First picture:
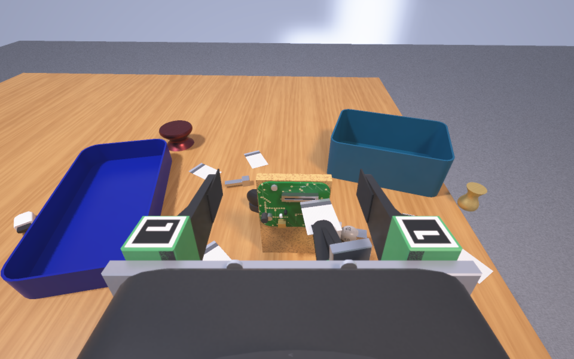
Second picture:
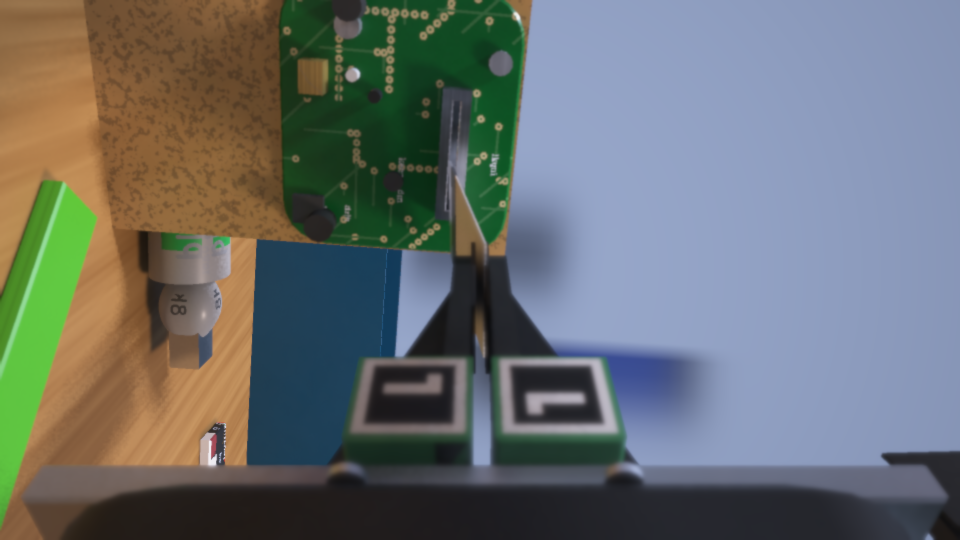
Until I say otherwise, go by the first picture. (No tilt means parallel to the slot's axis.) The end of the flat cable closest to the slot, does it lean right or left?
It leans left.

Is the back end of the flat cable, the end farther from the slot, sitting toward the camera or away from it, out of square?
Toward the camera

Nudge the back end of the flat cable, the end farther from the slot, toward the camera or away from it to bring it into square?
Away from it

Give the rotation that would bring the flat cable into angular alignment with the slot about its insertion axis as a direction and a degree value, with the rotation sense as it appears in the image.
clockwise 5 deg

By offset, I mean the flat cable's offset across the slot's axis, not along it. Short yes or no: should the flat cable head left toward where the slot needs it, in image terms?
Yes
